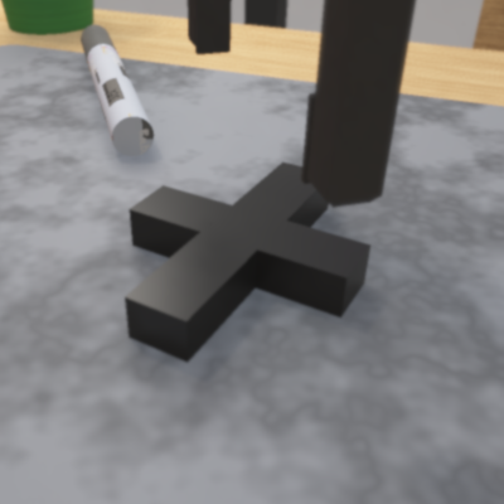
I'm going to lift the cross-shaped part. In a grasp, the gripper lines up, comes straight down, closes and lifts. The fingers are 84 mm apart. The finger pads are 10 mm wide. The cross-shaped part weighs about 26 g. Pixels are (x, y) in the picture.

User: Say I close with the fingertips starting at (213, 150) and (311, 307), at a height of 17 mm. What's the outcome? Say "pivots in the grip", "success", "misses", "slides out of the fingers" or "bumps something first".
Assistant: misses
